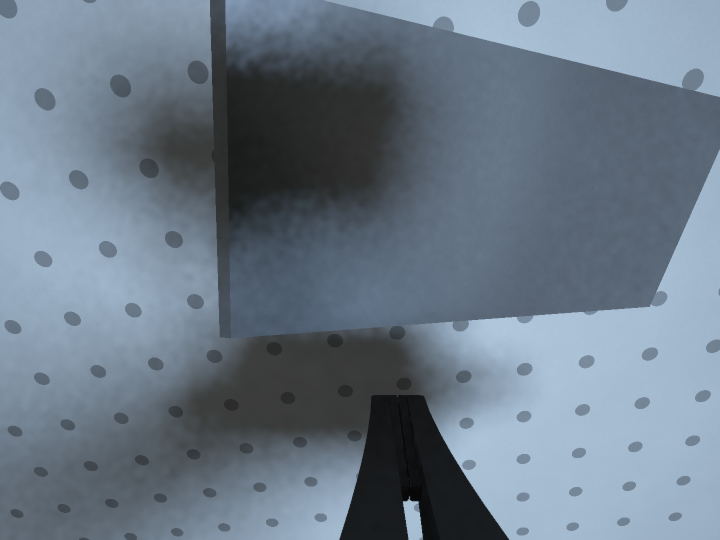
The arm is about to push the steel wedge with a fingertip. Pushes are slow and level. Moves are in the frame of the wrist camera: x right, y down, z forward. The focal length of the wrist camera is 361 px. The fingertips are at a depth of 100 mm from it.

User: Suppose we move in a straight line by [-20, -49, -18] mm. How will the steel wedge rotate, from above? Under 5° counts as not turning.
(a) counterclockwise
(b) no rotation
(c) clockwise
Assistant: c

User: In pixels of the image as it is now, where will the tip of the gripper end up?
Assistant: [315, 213]

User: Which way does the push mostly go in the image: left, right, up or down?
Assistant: up

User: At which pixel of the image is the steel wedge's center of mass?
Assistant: [432, 190]
